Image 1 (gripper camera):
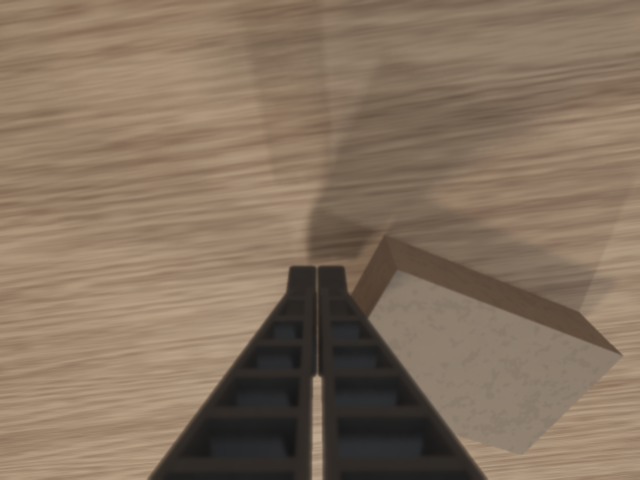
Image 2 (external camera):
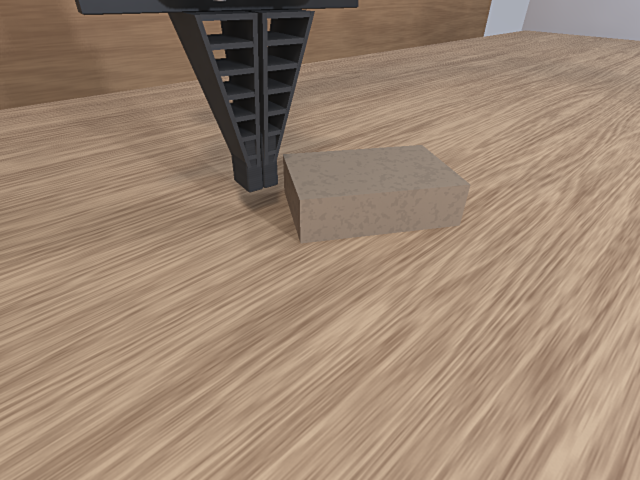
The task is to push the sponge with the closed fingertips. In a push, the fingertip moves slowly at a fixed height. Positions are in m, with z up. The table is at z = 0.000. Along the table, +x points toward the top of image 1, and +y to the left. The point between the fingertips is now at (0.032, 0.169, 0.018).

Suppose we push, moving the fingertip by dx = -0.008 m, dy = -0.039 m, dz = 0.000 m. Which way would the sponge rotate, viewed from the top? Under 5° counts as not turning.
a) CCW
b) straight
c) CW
c

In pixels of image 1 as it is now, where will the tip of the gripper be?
(427, 307)

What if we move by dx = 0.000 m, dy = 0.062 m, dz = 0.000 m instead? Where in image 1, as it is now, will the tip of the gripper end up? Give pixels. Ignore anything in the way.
(134, 290)
